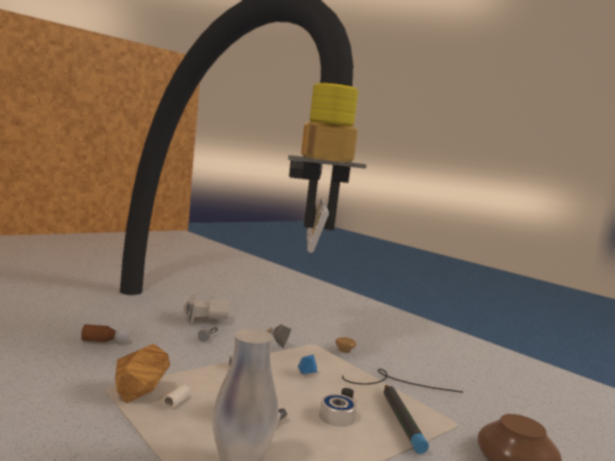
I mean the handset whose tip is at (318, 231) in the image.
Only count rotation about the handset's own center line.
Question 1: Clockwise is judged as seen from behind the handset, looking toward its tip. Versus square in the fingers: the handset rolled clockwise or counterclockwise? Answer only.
counterclockwise
